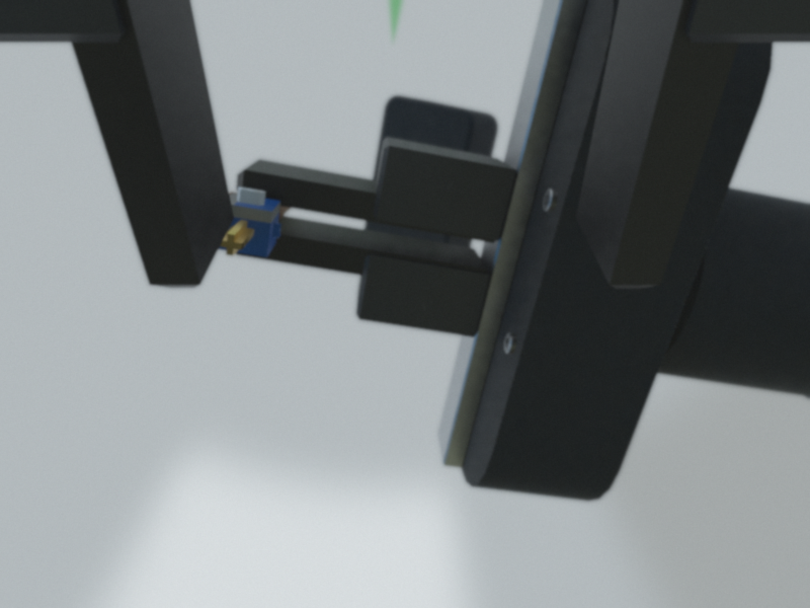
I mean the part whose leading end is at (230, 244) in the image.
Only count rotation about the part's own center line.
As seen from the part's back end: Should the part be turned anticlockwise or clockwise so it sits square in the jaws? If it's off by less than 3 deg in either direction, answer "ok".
ok
